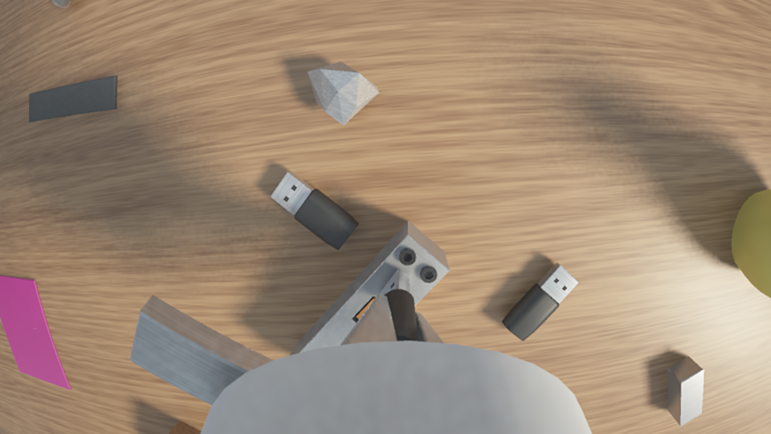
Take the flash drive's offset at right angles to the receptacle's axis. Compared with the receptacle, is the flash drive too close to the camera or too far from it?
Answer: Too close

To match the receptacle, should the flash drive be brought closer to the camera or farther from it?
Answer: Farther

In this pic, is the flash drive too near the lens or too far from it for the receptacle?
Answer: Too near

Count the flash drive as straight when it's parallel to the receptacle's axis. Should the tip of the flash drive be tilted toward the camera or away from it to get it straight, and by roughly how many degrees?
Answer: Away from the camera, 12°

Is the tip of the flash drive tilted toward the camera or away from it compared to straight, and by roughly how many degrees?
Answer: Toward the camera, 12°

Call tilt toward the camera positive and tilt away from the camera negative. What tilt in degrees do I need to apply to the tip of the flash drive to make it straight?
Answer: -12°

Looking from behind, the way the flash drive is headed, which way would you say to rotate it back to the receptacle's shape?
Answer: Clockwise.

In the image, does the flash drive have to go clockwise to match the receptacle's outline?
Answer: Yes.

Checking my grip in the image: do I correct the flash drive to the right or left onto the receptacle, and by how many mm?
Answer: Left, 7 mm

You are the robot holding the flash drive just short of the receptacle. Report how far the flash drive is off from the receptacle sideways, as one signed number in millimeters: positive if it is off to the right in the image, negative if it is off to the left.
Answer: +7 mm

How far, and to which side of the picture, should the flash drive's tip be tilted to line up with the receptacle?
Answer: 5° to the right

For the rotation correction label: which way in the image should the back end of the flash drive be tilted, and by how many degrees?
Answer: Left, 5°

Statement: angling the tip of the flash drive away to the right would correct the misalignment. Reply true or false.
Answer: true
